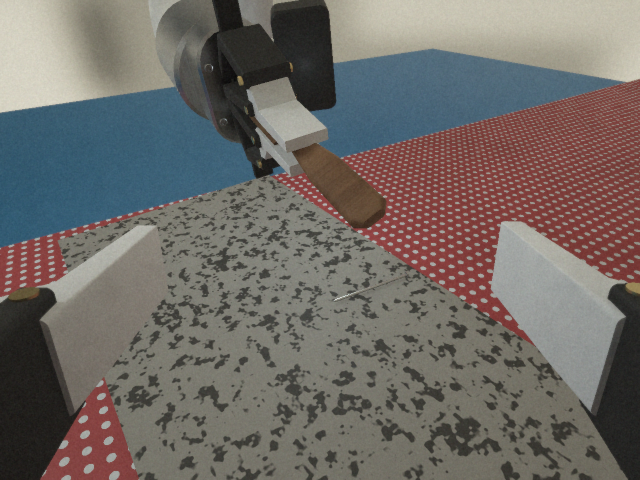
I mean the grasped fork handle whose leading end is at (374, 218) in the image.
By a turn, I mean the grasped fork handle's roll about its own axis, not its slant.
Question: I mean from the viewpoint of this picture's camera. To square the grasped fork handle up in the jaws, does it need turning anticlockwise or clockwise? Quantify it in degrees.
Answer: clockwise, 21.9°
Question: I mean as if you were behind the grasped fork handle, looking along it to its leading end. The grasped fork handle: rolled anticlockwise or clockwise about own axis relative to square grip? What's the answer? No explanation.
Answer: clockwise
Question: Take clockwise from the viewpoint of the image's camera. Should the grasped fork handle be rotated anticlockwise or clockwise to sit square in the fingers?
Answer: clockwise
